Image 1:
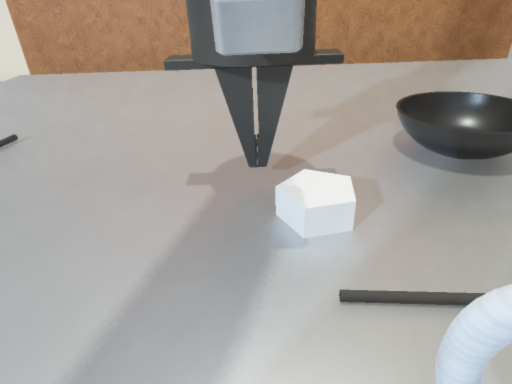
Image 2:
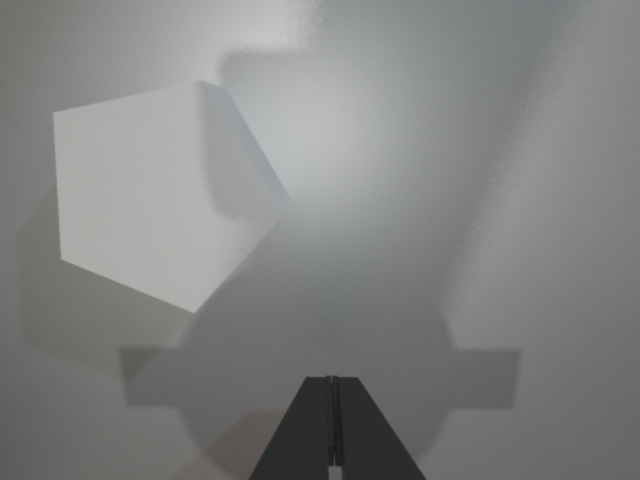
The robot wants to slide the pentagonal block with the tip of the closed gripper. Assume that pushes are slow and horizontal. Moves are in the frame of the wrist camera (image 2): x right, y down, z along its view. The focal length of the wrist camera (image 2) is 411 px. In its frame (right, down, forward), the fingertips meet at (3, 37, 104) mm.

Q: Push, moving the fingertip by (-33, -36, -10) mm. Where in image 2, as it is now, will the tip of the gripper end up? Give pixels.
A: (186, 240)

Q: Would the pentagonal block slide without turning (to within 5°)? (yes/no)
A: no
